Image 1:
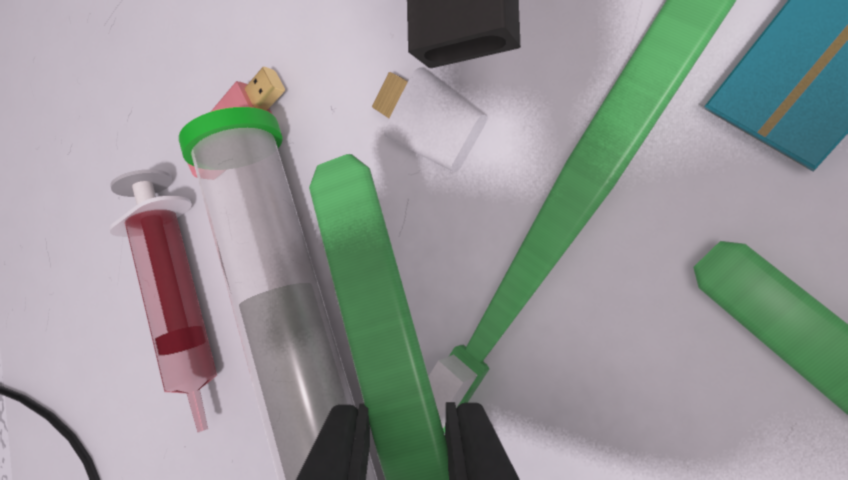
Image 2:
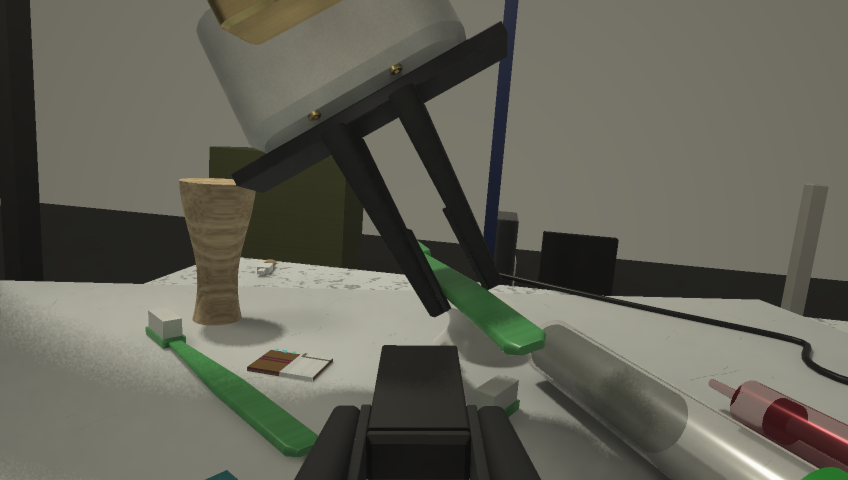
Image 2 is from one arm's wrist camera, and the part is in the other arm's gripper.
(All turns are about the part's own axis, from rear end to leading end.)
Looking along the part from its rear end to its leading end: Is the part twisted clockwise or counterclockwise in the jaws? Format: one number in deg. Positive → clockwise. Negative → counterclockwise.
-17

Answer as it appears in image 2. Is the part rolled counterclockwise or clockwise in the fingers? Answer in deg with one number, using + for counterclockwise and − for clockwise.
-17
